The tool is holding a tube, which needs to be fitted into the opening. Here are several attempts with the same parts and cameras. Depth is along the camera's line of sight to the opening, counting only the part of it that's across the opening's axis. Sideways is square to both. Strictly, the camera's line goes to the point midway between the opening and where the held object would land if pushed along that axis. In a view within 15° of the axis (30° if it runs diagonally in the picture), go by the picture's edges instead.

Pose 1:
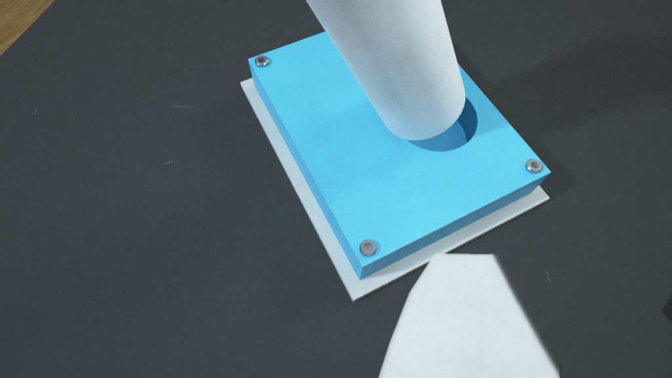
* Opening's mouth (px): [435, 116]
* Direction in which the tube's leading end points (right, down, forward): [0.41, 0.36, 0.83]

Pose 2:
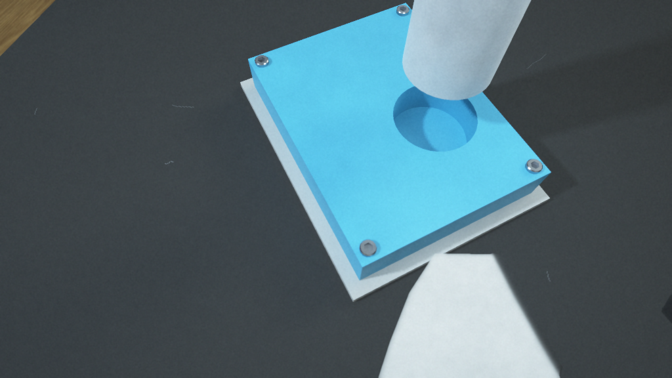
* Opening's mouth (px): [435, 116]
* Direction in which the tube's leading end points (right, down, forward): [-0.01, 0.46, 0.89]

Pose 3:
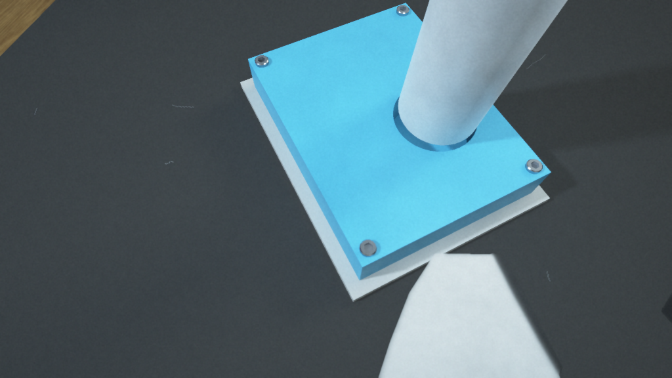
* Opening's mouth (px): [435, 116]
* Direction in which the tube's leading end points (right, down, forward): [-0.03, 0.35, 0.94]

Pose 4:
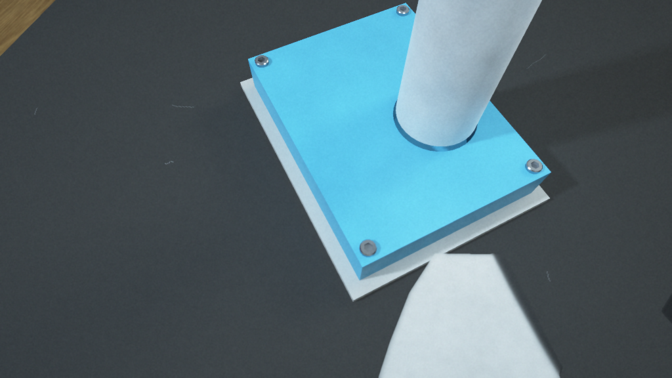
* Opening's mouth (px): [435, 116]
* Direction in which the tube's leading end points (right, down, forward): [-0.01, 0.46, 0.89]

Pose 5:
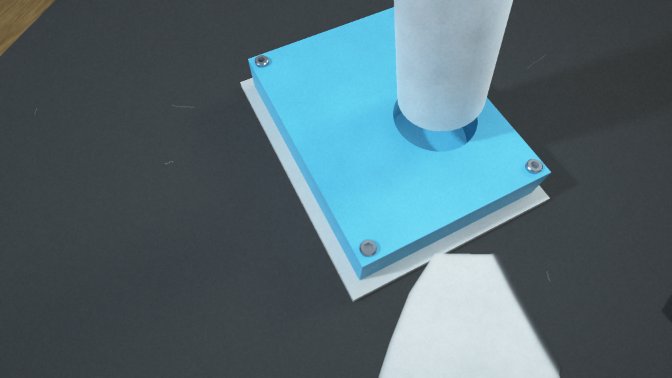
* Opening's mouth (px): [435, 116]
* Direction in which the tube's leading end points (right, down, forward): [0.16, 0.43, 0.89]

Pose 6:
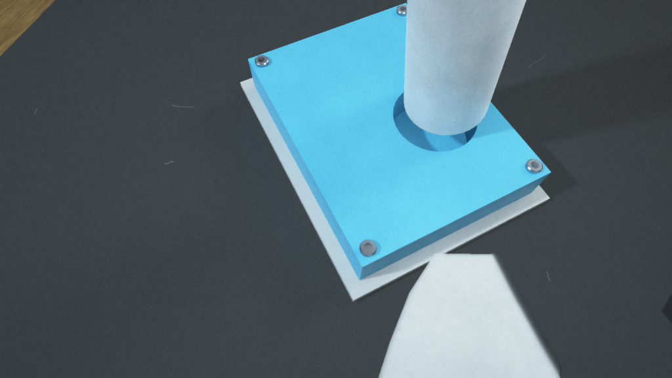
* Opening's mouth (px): [435, 116]
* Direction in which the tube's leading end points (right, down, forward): [0.13, 0.41, 0.90]

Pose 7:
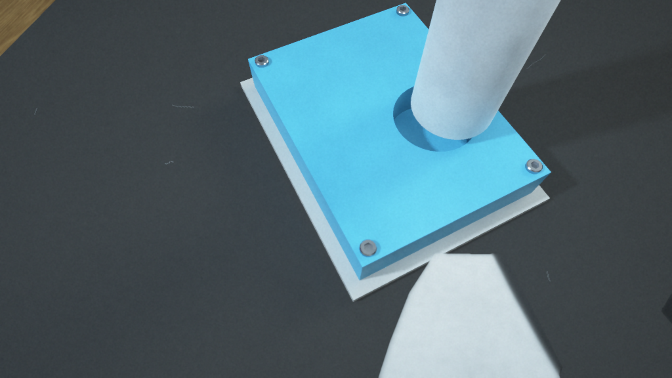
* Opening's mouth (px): [435, 116]
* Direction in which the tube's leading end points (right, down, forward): [-0.01, 0.46, 0.89]

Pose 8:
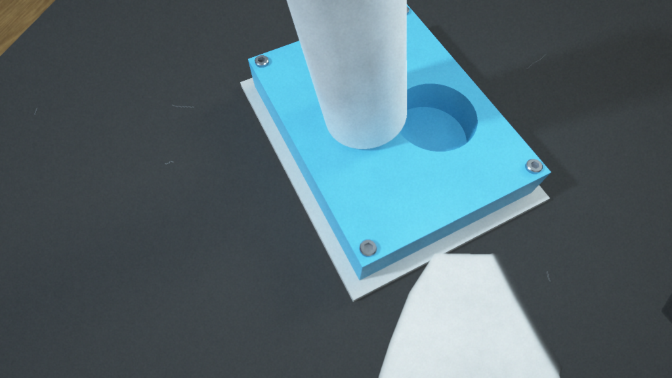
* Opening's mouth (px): [435, 116]
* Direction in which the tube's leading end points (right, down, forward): [0.16, 0.43, 0.89]
